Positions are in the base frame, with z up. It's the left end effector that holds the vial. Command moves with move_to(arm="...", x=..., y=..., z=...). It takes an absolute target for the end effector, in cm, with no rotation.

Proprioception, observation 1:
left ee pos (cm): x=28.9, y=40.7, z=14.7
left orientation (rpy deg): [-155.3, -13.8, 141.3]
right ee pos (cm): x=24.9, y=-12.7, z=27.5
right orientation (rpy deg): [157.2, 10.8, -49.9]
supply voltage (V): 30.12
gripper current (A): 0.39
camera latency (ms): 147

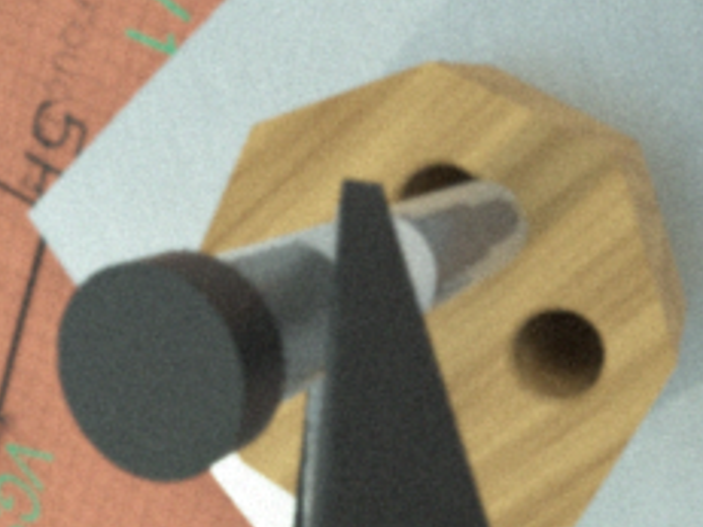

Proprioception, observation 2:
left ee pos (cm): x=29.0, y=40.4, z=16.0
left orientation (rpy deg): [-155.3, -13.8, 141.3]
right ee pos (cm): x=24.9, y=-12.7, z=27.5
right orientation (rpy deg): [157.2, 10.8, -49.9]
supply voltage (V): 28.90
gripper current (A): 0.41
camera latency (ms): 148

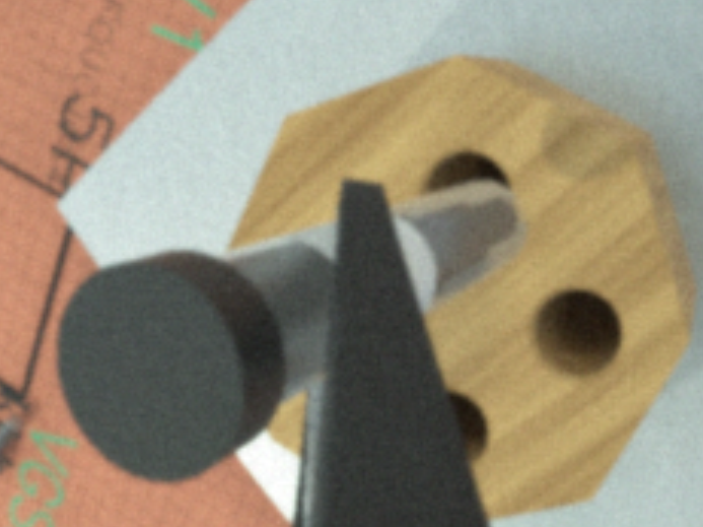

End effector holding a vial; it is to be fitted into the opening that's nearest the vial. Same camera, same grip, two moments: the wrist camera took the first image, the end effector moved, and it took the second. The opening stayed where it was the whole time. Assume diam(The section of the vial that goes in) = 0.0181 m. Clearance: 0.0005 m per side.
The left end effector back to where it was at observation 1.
move_to(arm="left", x=28.9, y=40.7, z=14.7)

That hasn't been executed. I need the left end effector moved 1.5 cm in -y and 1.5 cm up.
move_to(arm="left", x=29.0, y=38.9, z=17.5)

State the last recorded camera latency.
148 ms
